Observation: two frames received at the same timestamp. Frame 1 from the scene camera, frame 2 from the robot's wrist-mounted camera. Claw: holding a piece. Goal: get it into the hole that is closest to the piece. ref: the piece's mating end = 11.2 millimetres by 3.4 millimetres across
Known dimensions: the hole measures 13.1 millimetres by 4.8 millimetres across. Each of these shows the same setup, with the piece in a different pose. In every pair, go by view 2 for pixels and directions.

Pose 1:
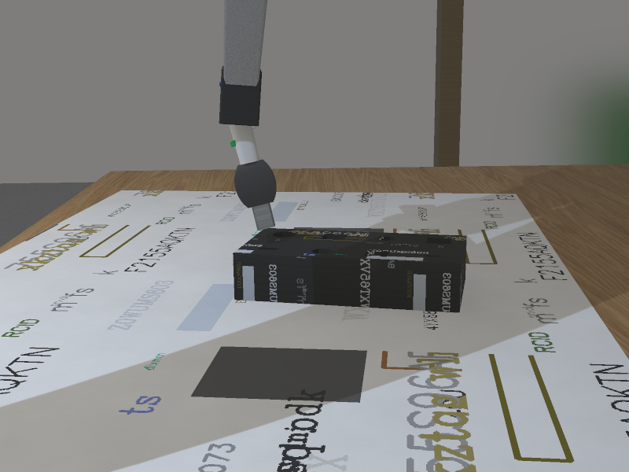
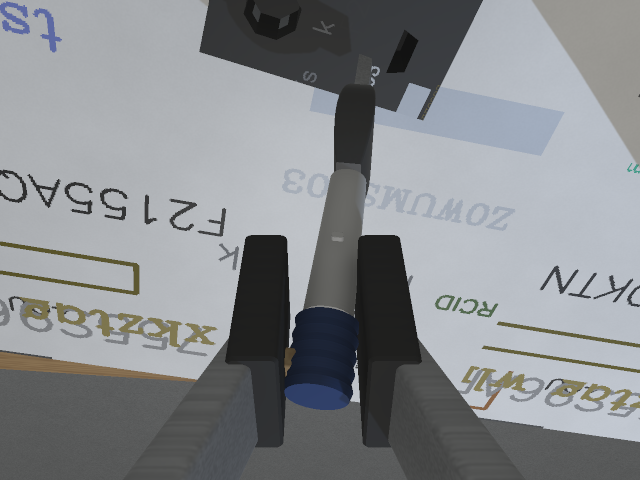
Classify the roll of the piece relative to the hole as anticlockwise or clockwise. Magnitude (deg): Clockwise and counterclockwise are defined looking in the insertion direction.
anticlockwise, 18°

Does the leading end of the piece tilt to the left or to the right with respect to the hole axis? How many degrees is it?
right, 8°

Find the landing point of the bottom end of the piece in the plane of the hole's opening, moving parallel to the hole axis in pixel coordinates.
[364, 54]

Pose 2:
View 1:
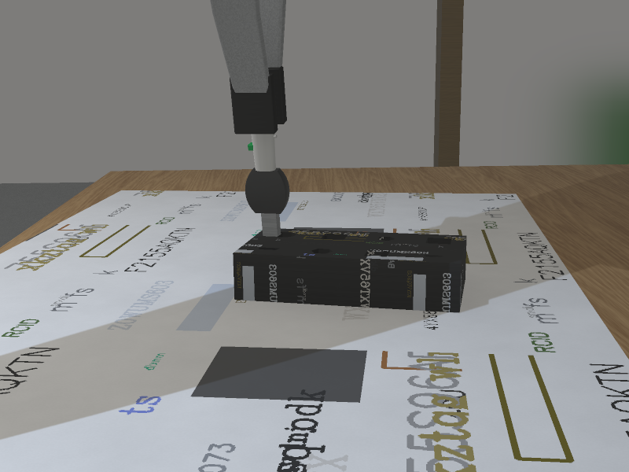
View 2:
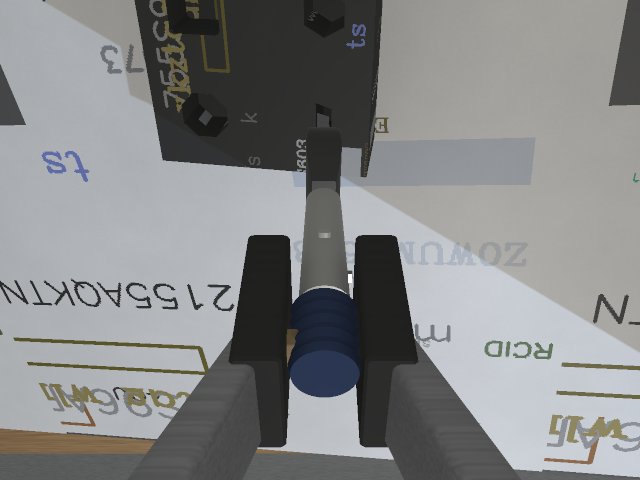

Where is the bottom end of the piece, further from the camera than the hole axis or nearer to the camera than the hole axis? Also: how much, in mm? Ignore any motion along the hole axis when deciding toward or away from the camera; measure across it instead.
nearer, 2 mm

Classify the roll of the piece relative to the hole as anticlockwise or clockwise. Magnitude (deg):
clockwise, 1°

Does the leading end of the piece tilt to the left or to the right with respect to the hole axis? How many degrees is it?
left, 9°

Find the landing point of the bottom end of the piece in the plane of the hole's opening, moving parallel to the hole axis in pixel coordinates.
[327, 117]

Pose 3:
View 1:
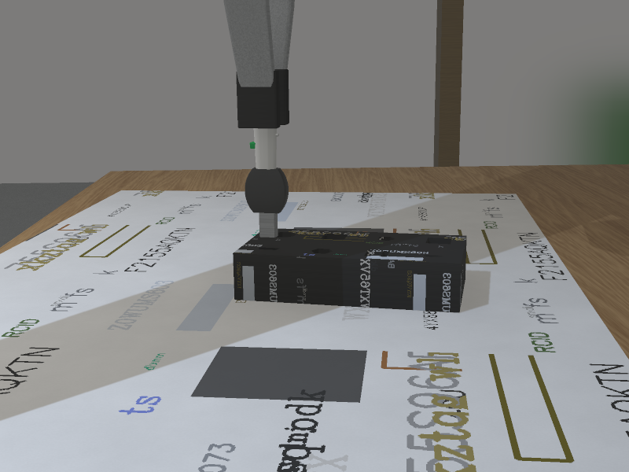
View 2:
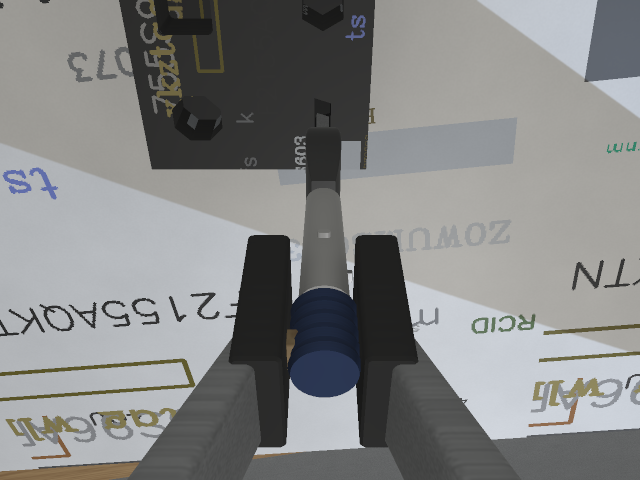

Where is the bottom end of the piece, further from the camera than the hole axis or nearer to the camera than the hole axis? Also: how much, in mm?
0 mm

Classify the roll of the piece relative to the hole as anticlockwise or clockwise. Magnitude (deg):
0°

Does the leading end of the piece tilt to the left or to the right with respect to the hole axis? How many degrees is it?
0°

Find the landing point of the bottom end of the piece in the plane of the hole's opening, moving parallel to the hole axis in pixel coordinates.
[322, 118]

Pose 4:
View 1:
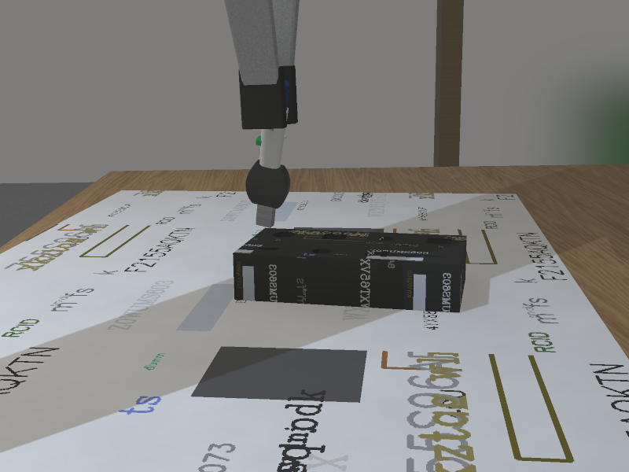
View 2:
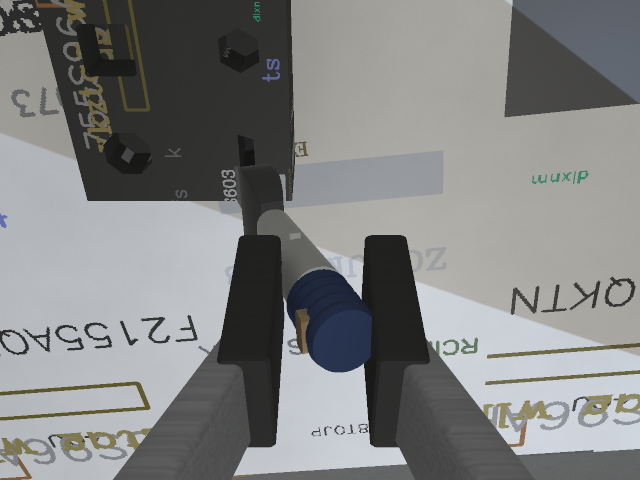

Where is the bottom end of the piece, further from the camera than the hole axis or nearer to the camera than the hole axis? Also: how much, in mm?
further, 2 mm

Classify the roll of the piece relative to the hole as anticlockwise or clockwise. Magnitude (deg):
0°

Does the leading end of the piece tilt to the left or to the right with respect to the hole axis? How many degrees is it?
left, 14°

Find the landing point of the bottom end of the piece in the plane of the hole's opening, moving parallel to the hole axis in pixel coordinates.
[246, 160]

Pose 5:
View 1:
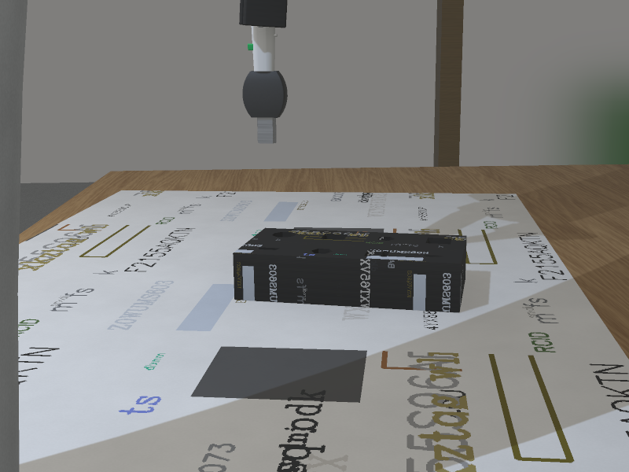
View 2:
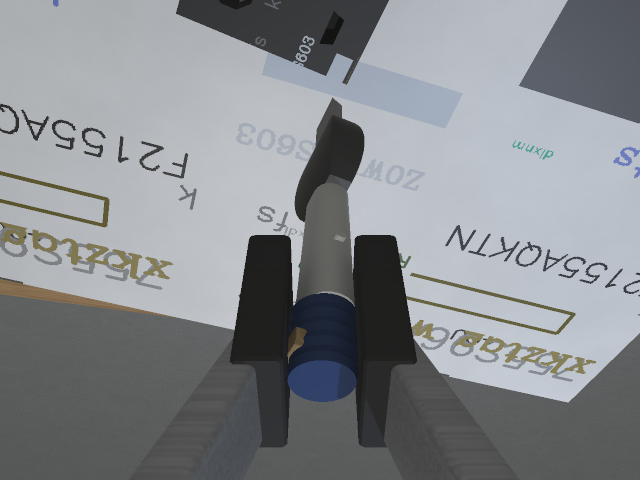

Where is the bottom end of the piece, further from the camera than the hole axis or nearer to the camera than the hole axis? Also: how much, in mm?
0 mm

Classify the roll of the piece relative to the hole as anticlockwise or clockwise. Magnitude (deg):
0°

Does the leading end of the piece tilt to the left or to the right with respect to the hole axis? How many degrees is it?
0°

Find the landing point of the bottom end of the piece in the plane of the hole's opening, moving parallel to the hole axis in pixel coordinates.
[332, 29]

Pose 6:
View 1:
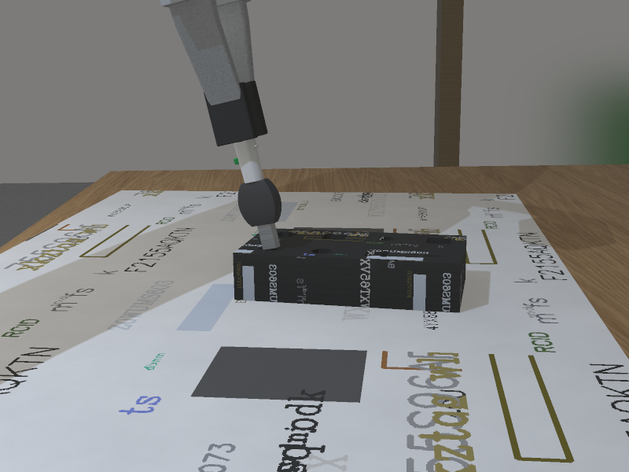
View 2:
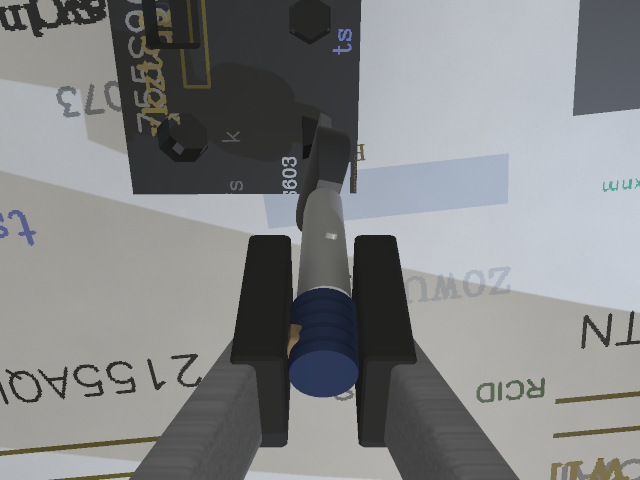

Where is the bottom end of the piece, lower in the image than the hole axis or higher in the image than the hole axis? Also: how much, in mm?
higher, 3 mm

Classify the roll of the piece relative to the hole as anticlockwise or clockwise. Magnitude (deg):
clockwise, 13°

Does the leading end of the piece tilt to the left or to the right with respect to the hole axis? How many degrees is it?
0°

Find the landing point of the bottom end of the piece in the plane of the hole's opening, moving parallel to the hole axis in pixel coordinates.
[321, 129]
